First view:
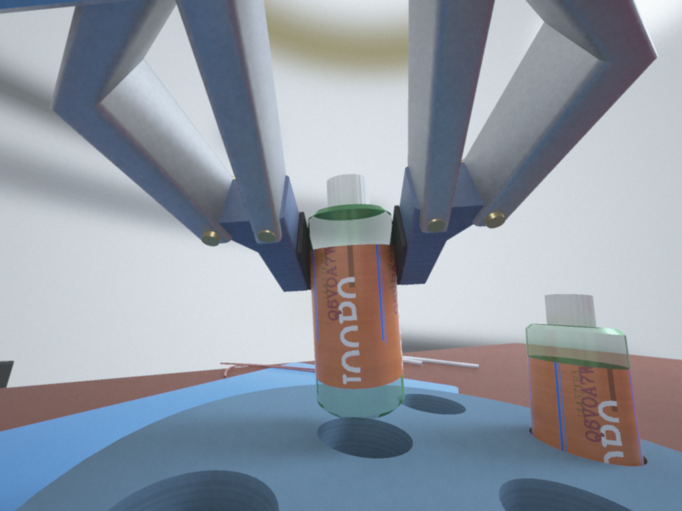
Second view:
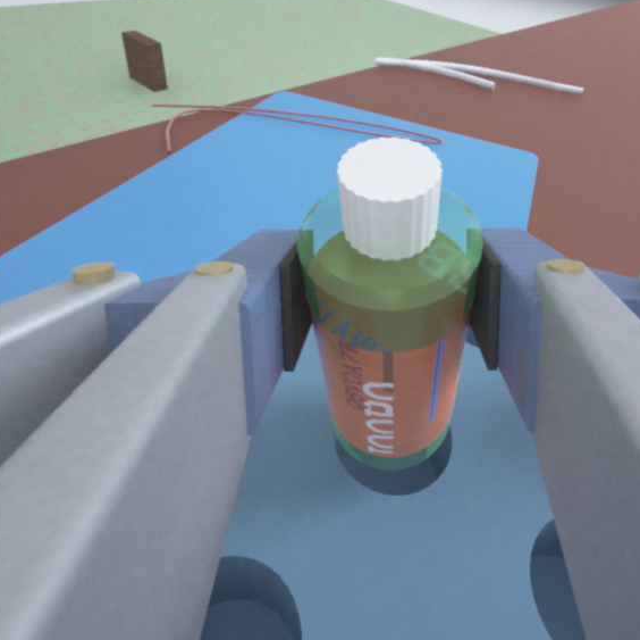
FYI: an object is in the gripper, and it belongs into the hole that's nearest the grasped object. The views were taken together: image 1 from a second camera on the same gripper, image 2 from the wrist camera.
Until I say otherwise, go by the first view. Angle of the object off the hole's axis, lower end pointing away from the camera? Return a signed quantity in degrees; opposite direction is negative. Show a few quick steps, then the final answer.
If it were straight, the object would be seen about 75° from end-on
It's seen about 66° from end-on
Its top leans 75 - 66 = 9° toward the camera, so its lower end points away from the camera
Answer: +9
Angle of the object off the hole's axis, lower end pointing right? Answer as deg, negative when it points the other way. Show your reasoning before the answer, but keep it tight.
Lower end at [360, 400]
50 mm back along its center line: [351, 258]
If it were straight, that would be at [367, 260]
The difference has a component of 15.3 px left
At about 2.66 px/mm, that's 15.3 / 2.66 = 5.8 mm
Its top leans asin(5.8 / 50) = 7° that way, so its lower end points right
Answer: +7
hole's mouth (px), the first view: [364, 434]
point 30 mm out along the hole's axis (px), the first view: [368, 343]
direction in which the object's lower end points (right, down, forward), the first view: [0.06, 1.00, -0.07]
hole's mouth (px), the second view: [393, 431]
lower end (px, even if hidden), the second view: [391, 408]
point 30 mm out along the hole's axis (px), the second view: [408, 360]
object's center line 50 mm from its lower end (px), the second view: [390, 288]
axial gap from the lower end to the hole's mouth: 10.7 mm
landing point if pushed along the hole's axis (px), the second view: [386, 431]
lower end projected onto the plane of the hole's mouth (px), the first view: [358, 434]
